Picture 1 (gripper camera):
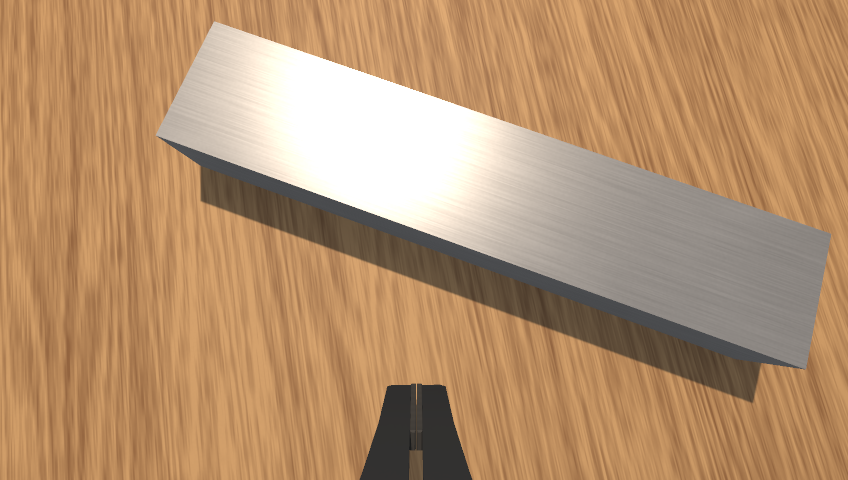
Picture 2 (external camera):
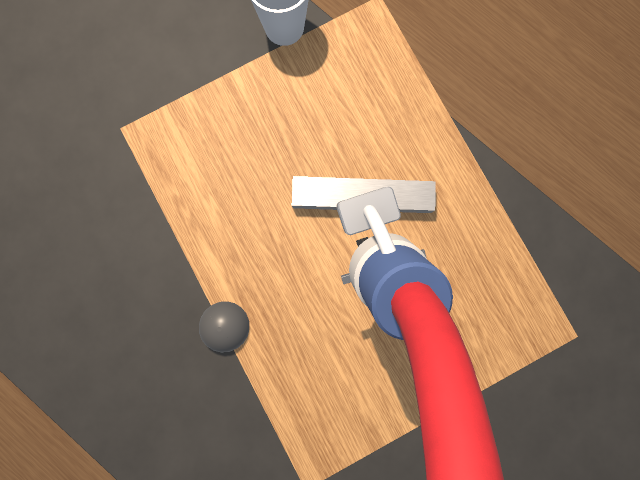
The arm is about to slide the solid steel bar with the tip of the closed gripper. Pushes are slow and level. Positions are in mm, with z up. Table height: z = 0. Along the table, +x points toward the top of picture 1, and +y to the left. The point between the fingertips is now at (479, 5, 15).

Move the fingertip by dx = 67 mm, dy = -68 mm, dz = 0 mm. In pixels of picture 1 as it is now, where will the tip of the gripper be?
(631, 172)

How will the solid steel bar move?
It slides, and turns counterclockwise by about 25° (seen from above).

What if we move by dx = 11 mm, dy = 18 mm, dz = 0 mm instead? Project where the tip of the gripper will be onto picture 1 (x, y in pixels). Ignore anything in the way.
(354, 350)

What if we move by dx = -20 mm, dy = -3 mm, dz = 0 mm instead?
(426, 465)

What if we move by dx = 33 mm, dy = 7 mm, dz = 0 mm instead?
(394, 277)
